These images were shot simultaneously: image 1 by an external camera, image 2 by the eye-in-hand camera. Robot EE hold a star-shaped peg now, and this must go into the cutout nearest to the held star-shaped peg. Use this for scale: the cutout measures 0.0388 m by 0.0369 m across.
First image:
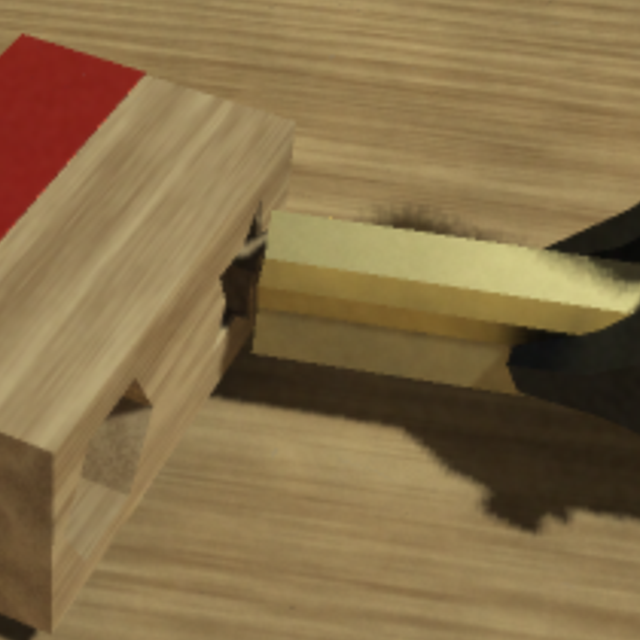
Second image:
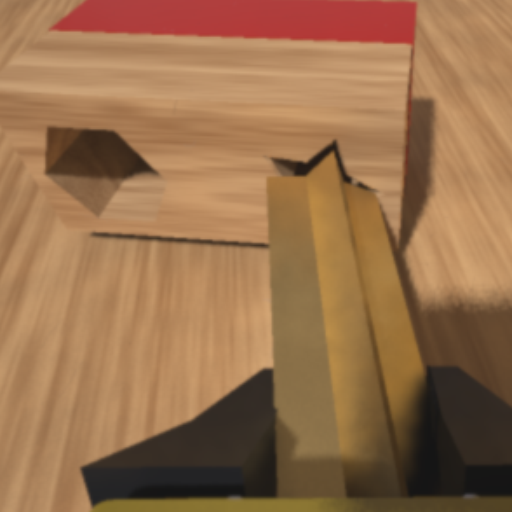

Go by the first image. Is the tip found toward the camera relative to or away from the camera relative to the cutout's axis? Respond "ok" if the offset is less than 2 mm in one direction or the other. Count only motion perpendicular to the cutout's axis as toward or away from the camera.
ok
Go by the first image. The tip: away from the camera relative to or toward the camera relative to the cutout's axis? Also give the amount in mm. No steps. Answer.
0 mm
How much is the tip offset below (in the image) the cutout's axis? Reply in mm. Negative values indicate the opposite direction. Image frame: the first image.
0
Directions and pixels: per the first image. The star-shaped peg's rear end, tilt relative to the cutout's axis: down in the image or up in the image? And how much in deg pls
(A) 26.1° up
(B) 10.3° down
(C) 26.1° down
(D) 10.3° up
D
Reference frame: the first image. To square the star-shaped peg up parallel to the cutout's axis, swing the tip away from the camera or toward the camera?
Away
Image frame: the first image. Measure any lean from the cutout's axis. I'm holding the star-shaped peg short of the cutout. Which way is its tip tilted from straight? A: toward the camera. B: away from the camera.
A
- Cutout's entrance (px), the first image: (244, 274)
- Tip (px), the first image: (263, 279)
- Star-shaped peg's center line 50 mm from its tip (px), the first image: (456, 309)
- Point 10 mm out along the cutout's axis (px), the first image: (280, 287)
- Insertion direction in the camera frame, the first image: [-0.90, -0.29, 0.32]
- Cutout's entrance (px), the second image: (320, 190)
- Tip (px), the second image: (319, 199)
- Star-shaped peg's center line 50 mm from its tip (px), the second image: (336, 317)
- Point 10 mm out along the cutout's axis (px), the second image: (315, 209)
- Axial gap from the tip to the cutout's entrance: 5 mm
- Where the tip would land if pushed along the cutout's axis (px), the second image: (321, 190)
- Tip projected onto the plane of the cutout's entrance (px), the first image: (245, 273)
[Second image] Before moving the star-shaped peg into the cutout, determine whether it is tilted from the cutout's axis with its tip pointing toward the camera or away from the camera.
Away
